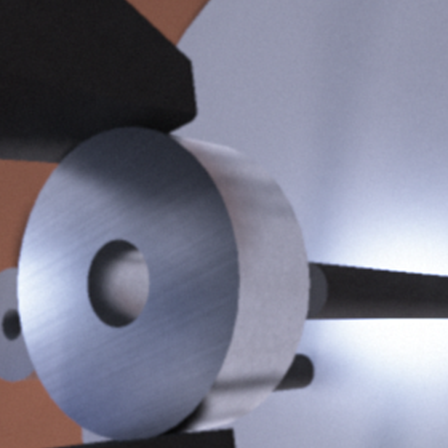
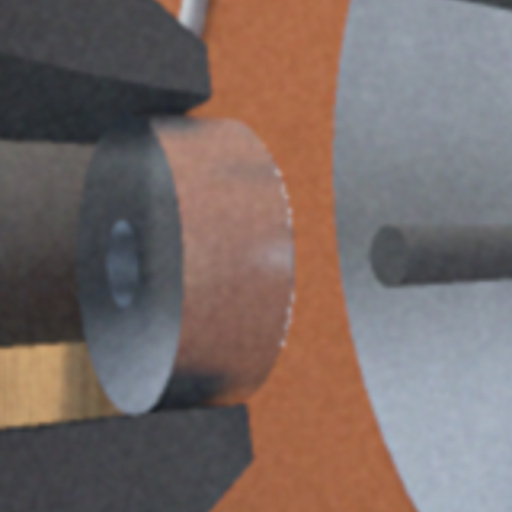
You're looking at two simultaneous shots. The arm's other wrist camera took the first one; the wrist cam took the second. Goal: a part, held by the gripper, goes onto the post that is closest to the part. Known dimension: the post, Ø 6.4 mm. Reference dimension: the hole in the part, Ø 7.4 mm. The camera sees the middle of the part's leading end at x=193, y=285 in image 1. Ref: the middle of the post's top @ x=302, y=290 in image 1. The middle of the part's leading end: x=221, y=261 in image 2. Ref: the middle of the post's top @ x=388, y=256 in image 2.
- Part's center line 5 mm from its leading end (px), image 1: x=155, y=284
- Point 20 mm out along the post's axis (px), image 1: x=178, y=284
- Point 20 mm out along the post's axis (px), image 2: x=211, y=262
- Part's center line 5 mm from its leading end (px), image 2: x=170, y=262
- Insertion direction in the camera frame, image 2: [0.87, -0.03, 0.50]
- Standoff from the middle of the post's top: 18.7 mm
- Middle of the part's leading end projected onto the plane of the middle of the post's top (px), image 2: x=385, y=255
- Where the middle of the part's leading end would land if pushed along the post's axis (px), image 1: x=307, y=290
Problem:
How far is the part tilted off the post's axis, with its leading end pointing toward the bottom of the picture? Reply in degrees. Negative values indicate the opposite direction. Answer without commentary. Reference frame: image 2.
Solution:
0.9
